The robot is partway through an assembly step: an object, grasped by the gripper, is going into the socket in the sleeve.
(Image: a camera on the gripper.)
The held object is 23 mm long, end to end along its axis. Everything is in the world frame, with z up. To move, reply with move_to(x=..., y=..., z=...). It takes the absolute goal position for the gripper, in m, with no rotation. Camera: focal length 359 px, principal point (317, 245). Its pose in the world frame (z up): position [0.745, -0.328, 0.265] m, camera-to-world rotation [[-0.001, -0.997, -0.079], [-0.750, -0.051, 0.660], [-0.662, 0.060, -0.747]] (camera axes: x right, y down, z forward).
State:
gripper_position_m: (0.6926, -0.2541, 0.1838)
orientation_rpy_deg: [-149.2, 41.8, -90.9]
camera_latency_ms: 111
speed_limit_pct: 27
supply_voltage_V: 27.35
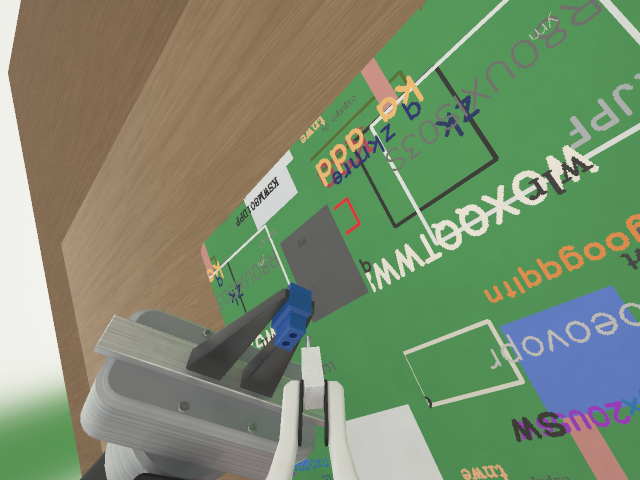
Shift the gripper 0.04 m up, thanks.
move_to(x=0.6926, y=-0.2541, z=0.2238)
